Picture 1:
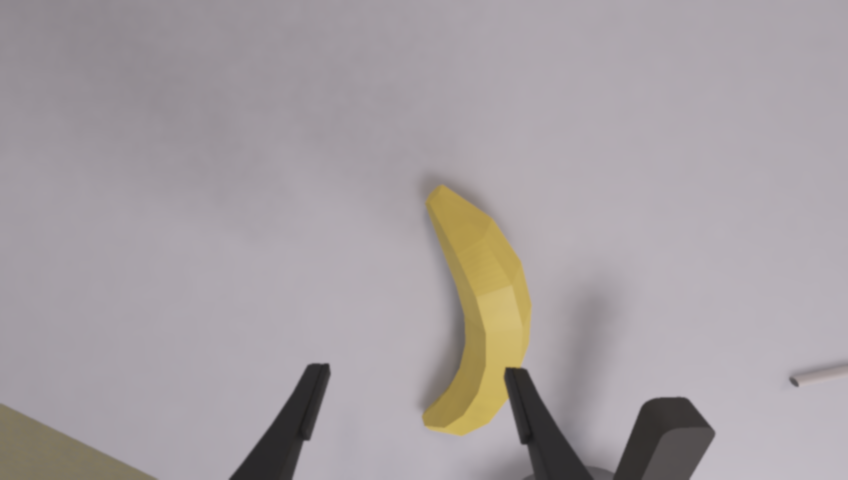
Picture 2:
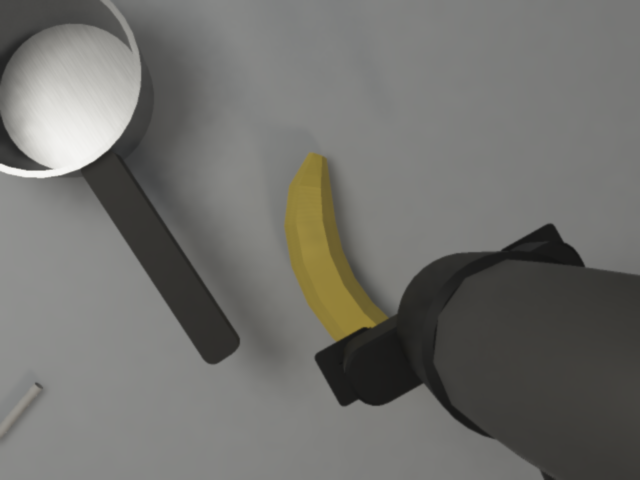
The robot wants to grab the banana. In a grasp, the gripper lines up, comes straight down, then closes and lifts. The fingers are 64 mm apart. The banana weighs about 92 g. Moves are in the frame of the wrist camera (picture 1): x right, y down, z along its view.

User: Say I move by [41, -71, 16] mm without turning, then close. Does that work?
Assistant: No.

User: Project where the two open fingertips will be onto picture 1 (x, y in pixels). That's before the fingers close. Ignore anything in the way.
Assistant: [439, 182] and [592, 186]
